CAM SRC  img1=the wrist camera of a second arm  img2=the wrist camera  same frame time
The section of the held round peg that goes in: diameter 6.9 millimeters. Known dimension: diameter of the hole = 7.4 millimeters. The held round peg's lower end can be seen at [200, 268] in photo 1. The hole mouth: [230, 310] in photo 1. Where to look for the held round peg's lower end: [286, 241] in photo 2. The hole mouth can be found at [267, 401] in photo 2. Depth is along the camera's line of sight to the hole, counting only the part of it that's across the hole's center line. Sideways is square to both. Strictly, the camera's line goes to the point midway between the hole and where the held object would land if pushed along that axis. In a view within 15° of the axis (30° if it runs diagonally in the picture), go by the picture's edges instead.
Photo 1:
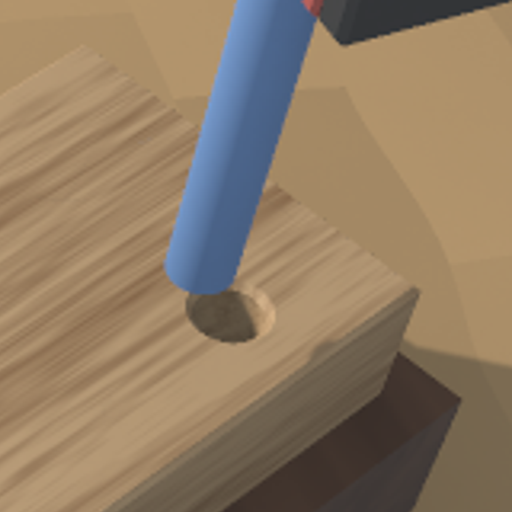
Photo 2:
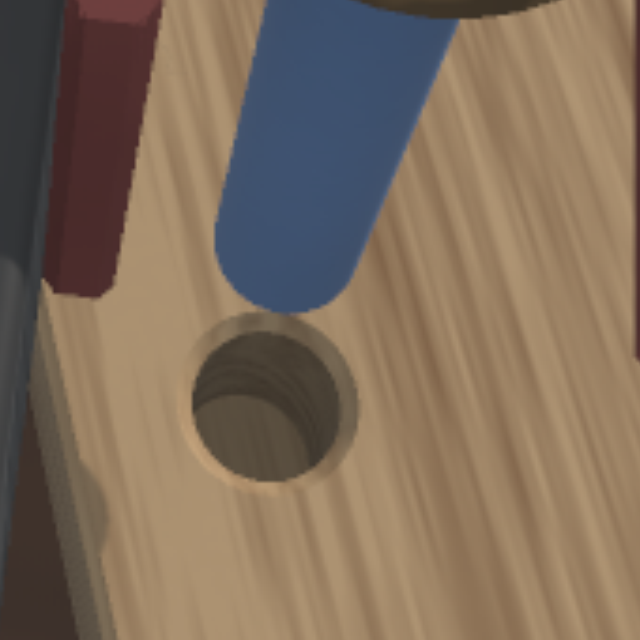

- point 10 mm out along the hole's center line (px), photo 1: [251, 238]
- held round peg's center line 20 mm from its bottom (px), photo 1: [247, 110]
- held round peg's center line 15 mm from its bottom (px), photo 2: [321, 132]
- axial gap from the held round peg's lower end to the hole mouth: 8 mm
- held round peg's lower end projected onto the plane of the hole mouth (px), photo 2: [267, 291]
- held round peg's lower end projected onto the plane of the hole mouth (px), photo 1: [183, 327]
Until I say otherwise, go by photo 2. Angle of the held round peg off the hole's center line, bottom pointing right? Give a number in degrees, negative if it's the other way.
1
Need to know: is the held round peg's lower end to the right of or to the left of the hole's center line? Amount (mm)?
2 mm left
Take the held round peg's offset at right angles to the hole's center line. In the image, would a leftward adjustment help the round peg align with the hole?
No
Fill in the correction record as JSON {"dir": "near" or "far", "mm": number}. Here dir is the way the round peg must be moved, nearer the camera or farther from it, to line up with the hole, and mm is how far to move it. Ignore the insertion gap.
{"dir": "near", "mm": 5}
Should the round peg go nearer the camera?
Yes
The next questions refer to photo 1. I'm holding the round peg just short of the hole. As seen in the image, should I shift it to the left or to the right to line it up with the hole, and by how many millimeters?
To the right, 4 mm
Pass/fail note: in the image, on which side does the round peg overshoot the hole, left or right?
Left
